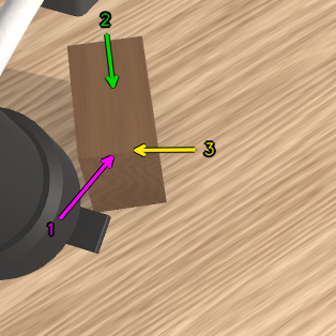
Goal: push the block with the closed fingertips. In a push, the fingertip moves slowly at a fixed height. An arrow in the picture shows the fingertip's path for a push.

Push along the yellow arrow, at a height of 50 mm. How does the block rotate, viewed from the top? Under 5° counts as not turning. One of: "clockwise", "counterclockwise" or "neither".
clockwise
